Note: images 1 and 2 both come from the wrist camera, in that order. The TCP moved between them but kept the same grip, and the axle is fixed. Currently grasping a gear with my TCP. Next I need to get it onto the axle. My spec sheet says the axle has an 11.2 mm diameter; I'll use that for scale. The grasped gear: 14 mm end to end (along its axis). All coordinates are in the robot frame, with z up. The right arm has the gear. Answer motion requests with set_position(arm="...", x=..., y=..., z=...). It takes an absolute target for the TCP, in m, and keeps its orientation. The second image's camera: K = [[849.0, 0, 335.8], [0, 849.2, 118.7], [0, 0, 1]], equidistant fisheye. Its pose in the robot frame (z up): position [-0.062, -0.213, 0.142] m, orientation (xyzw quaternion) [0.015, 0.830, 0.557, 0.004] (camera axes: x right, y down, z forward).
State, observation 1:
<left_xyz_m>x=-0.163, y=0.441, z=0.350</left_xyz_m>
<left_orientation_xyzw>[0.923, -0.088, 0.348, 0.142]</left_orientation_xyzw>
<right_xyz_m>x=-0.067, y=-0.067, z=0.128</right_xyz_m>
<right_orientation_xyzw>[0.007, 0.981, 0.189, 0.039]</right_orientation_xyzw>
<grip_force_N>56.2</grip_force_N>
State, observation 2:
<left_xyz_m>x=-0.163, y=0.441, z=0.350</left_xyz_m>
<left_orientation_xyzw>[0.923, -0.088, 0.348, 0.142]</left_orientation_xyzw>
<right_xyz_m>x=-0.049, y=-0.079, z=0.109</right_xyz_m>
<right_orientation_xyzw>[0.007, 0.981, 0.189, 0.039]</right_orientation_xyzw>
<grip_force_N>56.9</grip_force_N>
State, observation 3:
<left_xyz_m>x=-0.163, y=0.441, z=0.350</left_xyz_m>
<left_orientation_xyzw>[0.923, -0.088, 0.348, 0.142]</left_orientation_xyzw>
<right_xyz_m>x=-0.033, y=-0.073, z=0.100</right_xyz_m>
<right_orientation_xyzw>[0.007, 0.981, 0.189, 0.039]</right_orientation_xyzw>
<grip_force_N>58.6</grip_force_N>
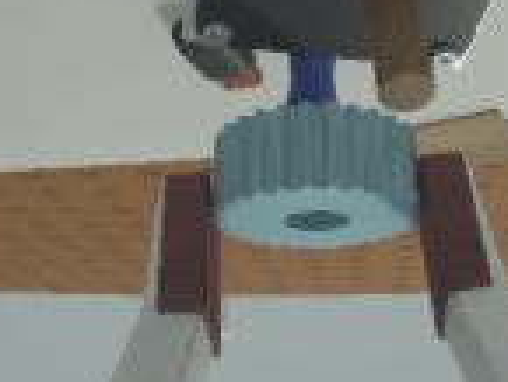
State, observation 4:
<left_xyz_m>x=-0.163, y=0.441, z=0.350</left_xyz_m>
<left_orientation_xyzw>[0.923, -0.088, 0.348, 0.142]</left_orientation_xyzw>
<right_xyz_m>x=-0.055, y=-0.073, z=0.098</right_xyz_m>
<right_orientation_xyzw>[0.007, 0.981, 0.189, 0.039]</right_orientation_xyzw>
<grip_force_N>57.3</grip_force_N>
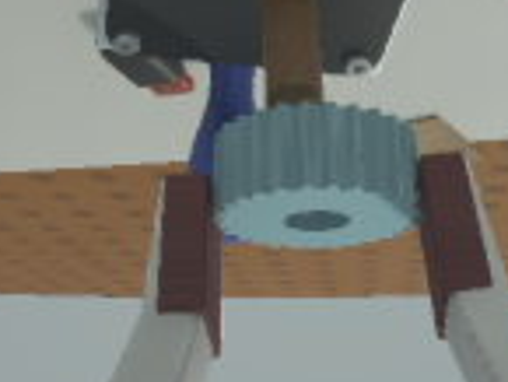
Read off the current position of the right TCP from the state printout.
x=-0.055, y=-0.073, z=0.098
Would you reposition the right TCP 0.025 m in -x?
set_position(arm="right", x=-0.080, y=-0.073, z=0.098)
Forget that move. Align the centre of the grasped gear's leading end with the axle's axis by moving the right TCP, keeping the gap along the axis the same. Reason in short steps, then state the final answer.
Now at x=-0.055, y=-0.073, z=0.098
Move by x=0.003, y=0.003, z=0.001
x: -0.055 + 0.003 = -0.052
y: -0.073 + 0.003 = -0.070
z: 0.098 + 0.001 = 0.099
Final answer: set_position(arm="right", x=-0.052, y=-0.070, z=0.099)
